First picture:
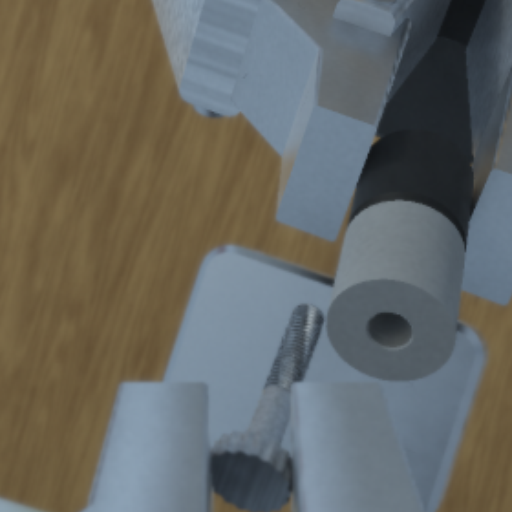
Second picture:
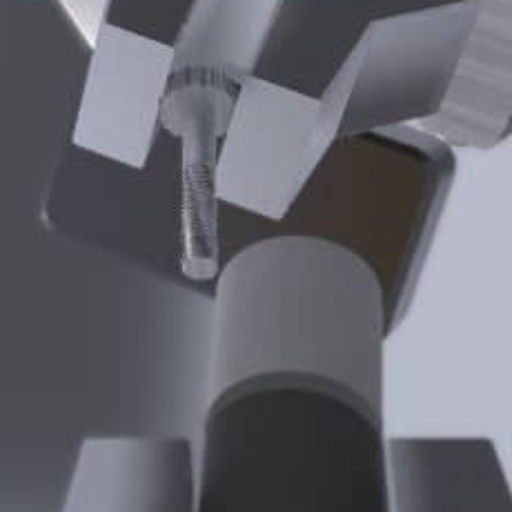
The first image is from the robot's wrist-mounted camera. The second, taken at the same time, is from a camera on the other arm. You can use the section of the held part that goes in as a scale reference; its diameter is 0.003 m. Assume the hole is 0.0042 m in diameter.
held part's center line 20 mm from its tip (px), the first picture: (249, 477)
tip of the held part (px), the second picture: (199, 268)
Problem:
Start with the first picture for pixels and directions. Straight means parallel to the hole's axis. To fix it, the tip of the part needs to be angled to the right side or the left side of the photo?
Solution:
It needs to be angled to the left side.
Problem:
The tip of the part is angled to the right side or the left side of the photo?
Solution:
It is angled to the right side.
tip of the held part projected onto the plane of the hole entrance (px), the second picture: (191, 355)
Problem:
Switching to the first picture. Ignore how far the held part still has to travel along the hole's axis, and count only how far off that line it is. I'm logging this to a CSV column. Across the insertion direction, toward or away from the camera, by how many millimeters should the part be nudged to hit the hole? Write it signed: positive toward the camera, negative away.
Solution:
-7.5
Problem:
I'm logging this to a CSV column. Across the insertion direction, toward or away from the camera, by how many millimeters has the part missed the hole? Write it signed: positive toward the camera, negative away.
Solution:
7.5
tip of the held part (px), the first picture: (309, 315)
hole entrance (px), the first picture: (390, 331)
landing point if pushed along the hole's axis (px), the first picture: (324, 252)
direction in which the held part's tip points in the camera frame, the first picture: [0.40, -0.54, 0.74]
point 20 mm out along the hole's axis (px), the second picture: (305, 133)
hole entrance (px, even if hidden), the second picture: (298, 297)
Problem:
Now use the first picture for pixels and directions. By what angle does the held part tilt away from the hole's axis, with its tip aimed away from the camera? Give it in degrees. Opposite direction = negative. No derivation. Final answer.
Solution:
-6
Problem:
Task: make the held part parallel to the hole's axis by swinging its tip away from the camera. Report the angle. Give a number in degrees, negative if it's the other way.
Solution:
6
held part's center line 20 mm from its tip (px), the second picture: (198, 99)
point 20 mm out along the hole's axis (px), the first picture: (365, 471)
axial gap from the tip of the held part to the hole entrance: 10.0 mm
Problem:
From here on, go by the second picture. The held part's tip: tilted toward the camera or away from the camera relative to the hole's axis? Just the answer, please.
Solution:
away
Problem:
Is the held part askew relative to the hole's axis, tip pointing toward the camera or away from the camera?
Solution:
away
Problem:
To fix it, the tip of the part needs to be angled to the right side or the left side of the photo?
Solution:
It needs to be angled to the left side.
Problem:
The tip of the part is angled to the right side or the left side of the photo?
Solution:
It is angled to the right side.
